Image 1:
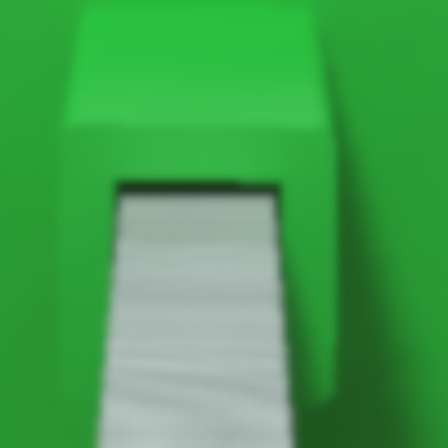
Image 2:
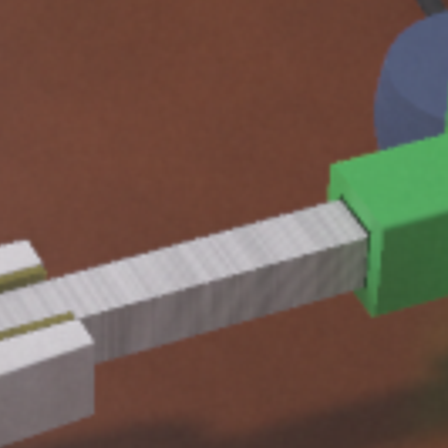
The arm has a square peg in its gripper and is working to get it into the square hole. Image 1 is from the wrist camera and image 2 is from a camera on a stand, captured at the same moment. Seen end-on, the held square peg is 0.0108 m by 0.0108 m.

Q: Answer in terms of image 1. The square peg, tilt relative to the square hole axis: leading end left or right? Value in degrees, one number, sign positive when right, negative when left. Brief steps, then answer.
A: Leading end at (196, 272)
20 mm back along its center line: (195, 390)
If it were straight, that would be at (195, 388)
The difference has a component of 0.1 px right
At about 15.63 px/mm, that's 0.1 / 15.63 = 0.0 mm
Its back end leans asin(0.0 / 20) = 0° that way
=> 0

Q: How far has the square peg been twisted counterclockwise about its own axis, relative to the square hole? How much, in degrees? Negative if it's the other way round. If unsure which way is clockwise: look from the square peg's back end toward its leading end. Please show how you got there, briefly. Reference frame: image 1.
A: Across its leading end, its midline runs from (120, 271) to (272, 274)
Matched to the square hole, that would run from (120, 271) to (272, 274)
So it's rolled about 0°
=> 0

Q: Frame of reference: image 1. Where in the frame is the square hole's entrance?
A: (197, 264)

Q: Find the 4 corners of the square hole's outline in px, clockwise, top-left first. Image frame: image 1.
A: (113, 178), (281, 180), (280, 349), (112, 347)

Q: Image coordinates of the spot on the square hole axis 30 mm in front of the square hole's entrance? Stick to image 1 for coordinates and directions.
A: (195, 445)

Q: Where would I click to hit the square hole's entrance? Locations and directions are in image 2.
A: (353, 240)

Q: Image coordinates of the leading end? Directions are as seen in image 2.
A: (351, 243)

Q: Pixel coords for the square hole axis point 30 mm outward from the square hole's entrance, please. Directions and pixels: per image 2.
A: (191, 285)

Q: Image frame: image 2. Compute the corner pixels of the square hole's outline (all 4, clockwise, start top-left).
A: (339, 192), (371, 233), (366, 289), (335, 248)

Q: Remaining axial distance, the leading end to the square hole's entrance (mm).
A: 0.2 mm

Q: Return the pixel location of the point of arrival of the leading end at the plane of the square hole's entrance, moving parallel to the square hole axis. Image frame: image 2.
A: (352, 243)

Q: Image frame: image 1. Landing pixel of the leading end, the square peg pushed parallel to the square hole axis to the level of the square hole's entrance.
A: (196, 272)

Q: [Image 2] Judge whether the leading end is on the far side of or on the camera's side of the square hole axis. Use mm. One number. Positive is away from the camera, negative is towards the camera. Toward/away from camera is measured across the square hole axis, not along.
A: +0.4

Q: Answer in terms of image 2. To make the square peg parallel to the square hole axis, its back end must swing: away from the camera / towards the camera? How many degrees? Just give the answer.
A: 0 degrees
